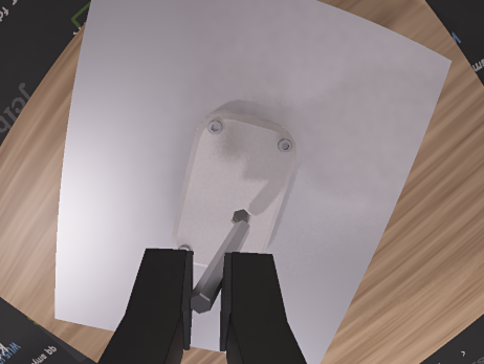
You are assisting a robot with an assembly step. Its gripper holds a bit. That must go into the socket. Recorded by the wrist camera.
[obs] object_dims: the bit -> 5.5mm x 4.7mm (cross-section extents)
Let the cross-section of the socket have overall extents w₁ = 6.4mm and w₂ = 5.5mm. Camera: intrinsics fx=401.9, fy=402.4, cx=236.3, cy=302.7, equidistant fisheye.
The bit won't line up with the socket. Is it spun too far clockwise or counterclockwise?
It's spun 11° too far counterclockwise.
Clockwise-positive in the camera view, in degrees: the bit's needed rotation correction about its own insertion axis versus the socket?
11°
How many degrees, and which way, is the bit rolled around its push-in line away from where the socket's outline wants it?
11° counterclockwise.
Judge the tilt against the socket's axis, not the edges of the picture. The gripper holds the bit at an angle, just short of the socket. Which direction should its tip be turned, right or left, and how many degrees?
Left, 13 degrees
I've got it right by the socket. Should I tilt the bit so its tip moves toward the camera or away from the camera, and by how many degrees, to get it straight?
Tip toward the camera, 5°
